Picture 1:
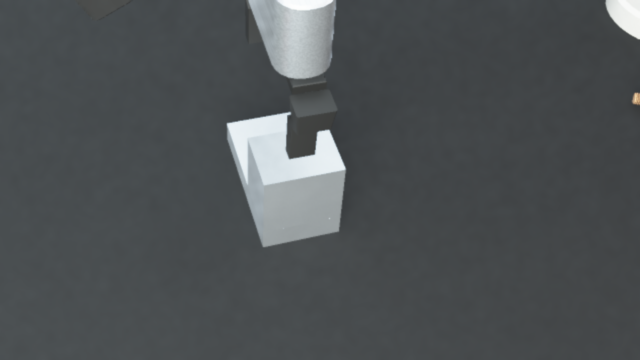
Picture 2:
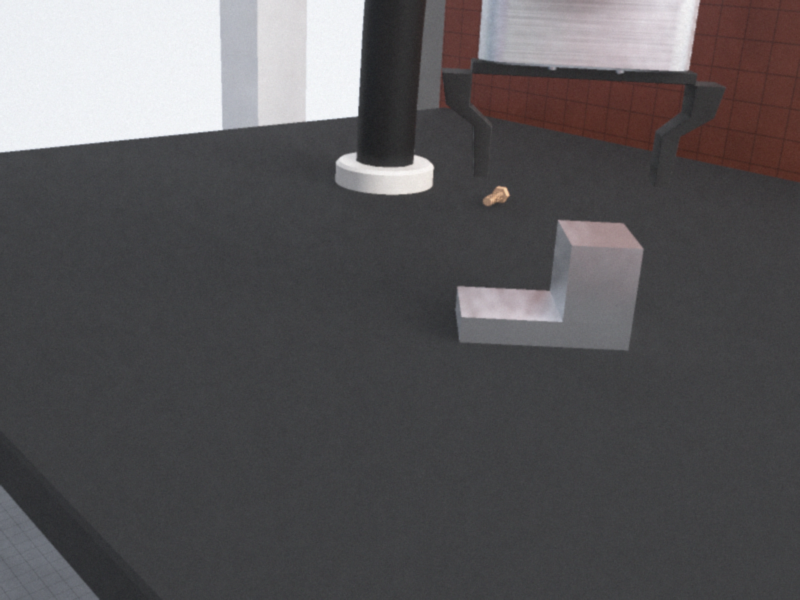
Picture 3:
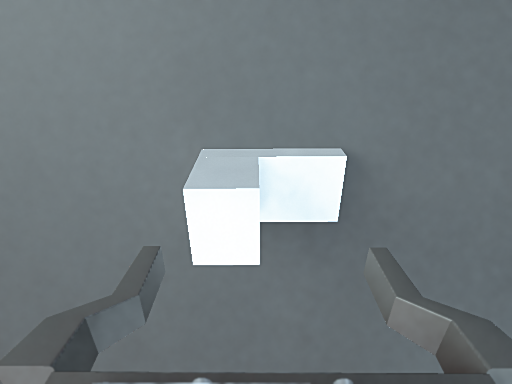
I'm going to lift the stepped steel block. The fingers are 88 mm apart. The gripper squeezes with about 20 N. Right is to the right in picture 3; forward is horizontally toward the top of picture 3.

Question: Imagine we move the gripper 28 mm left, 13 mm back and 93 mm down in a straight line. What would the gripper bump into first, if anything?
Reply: The stepped steel block
